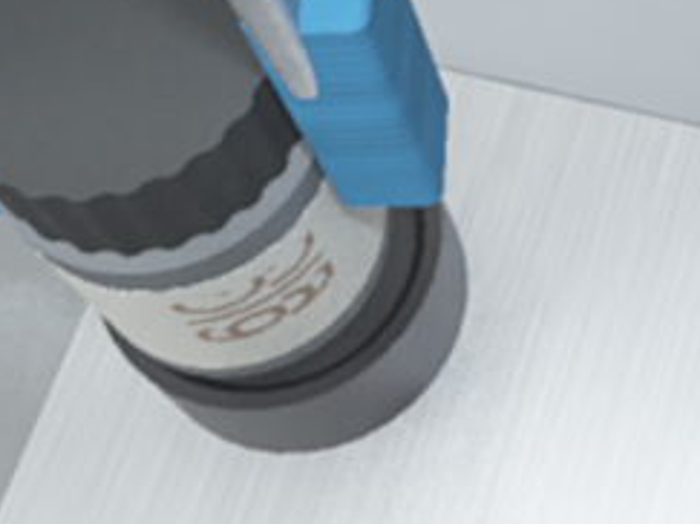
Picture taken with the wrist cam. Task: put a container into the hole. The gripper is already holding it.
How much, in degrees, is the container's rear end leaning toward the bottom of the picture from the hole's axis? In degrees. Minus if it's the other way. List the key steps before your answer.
Lower end at (248, 241)
30 mm back along its center line: (158, 117)
If it were straight, that would be at (155, 117)
The difference has a component of 0.1 px toward the top of the picture
At about 10.83 px/mm, that's 0.1 / 10.83 = 0.0 mm
Its rear end leans asin(0.0 / 30) = 0° that way
Final answer: 0
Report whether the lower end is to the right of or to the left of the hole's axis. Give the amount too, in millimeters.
1.2 mm right
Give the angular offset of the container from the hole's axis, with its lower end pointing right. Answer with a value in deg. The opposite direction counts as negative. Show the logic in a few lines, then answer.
Lower end at (248, 241)
30 mm back along its center line: (158, 117)
If it were straight, that would be at (155, 117)
The difference has a component of 3.1 px right
At about 11.76 px/mm, that's 3.1 / 11.76 = 0.3 mm
Its rear end leans asin(0.3 / 30) = 1° that way, so its lower end points left
Final answer: -1
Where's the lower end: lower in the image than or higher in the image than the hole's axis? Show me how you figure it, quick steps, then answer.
Lower end at (248, 241), hole at (268, 240)
Gap along the axis ≈ 10.4 mm
Pushed straight in, it lands at (274, 276)
Its miss has a component of 36.3 px toward the bottom of the picture
Scale that way ≈ 8.99 px/mm
Offset = 36.3 / 8.99 = 4.0 mm
Final answer: lower
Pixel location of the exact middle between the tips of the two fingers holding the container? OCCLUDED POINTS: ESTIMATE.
(178, 156)
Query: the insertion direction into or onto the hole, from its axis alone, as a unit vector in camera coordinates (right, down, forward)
[0.00, 0.44, 0.90]
